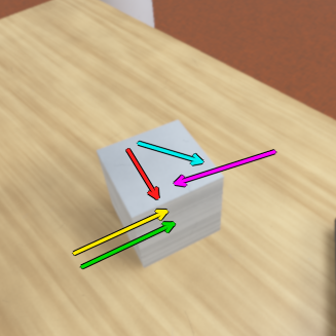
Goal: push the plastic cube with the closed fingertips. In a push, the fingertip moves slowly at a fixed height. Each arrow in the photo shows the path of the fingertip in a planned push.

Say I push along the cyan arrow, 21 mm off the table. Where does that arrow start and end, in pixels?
From (138, 143) to (201, 161)

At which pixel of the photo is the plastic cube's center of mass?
(161, 192)

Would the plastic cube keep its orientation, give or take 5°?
No.
